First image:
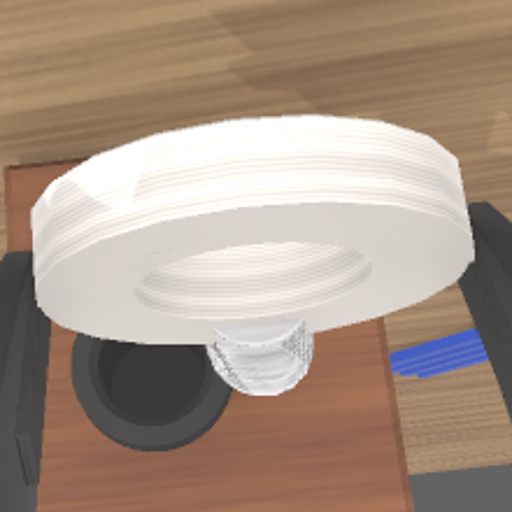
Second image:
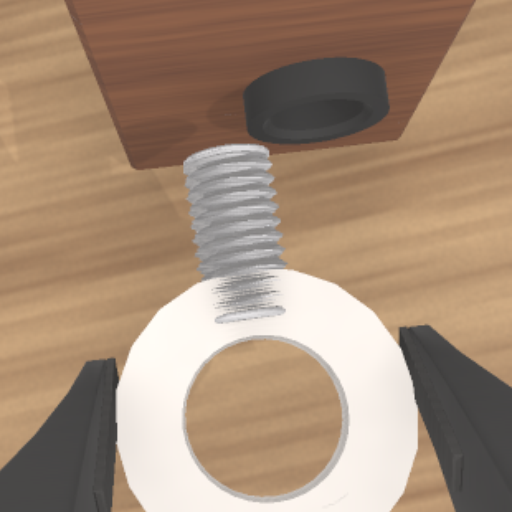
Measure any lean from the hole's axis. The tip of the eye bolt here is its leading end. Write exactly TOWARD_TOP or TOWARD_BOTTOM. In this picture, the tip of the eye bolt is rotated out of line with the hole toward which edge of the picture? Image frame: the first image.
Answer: TOWARD_BOTTOM

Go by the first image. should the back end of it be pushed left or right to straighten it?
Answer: right

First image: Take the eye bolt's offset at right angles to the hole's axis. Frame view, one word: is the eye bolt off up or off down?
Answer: up

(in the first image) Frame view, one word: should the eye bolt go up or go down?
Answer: down

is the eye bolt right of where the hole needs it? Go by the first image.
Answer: yes

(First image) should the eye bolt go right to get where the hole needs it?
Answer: no
